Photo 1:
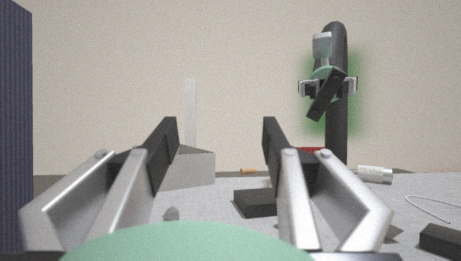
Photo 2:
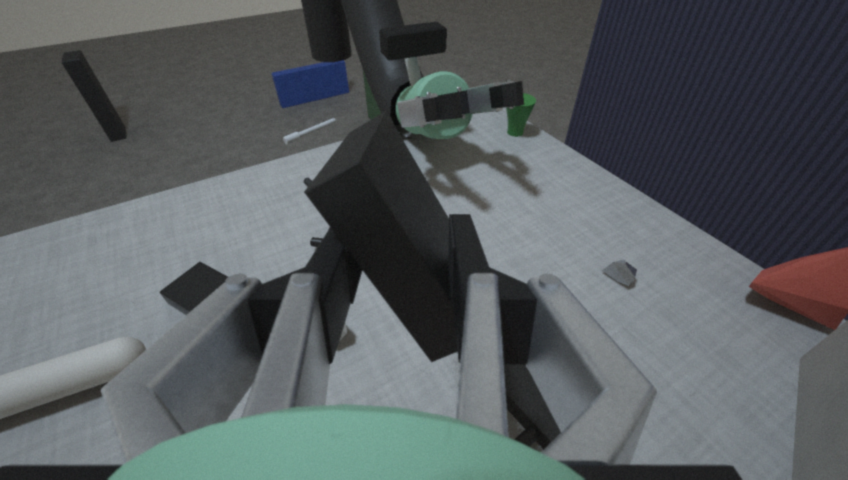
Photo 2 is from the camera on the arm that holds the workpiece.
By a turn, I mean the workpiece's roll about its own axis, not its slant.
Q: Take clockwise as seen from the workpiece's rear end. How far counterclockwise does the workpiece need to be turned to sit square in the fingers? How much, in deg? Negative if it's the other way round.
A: -29
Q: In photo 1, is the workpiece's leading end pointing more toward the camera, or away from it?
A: toward
